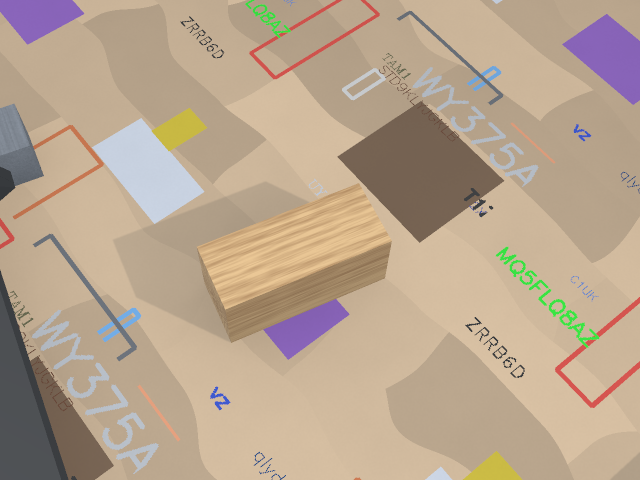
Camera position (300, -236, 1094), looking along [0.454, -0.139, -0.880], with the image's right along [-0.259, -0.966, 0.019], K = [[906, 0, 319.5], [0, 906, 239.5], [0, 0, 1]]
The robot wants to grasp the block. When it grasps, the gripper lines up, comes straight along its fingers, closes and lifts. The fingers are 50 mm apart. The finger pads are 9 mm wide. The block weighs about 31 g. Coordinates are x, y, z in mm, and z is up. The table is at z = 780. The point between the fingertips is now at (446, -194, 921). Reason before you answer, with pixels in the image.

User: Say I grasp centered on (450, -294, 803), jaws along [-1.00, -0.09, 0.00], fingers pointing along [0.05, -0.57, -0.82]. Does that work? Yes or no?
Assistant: Open fingertips: (330, 177) and (380, 290)
Their height above the table: 23 mm
Way in: clear.
The fingers overlap it by 12 mm from their tips.
Width at the pads: 27 mm
Once gripped, the pads press on it head-on.
Weight: about 31 g
Center of mass: (294, 263)
The pads can hold that.
Answer: Yes
